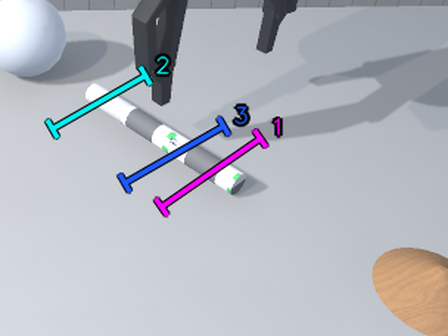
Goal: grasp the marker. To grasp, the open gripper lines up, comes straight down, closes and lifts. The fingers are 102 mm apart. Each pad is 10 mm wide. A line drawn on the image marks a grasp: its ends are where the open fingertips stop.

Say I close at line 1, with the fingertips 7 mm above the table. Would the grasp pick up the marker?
Yes.
